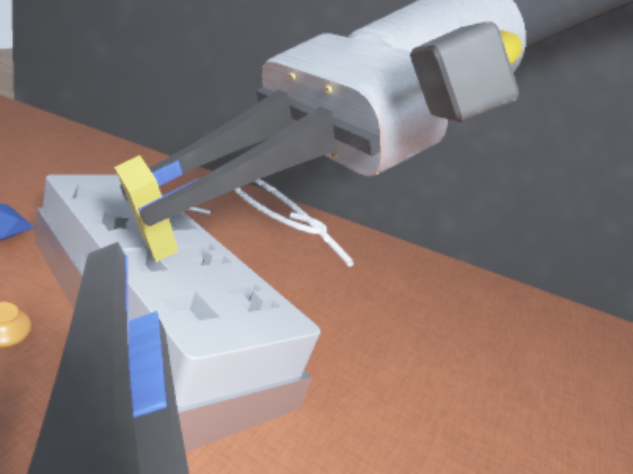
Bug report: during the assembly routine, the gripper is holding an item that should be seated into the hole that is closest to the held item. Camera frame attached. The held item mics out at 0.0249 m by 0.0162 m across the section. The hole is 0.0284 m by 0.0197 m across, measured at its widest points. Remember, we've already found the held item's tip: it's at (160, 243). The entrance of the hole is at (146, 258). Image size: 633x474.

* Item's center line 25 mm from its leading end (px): (151, 219)
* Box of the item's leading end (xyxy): [142, 226, 178, 262]
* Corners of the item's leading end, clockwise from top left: (142, 236), (163, 226), (178, 251), (156, 262)
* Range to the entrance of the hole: 32.7 cm
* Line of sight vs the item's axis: 41°
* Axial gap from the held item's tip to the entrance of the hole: 11.0 mm
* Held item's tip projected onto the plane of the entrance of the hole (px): (156, 258)
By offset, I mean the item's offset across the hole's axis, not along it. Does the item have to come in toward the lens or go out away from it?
in
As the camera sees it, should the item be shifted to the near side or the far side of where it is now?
the near side
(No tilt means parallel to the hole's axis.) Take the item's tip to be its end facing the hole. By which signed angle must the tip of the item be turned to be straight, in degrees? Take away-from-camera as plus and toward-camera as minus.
-27°
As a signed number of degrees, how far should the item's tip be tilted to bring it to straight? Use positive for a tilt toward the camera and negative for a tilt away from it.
+27°
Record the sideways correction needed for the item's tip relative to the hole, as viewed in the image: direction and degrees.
Left, 21°
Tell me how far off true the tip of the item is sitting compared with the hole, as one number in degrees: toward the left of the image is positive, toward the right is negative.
-21°
